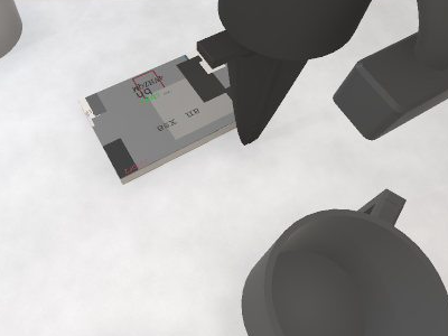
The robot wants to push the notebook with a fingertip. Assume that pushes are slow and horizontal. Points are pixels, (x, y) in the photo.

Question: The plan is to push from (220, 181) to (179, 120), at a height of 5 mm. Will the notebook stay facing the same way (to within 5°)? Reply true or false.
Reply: true
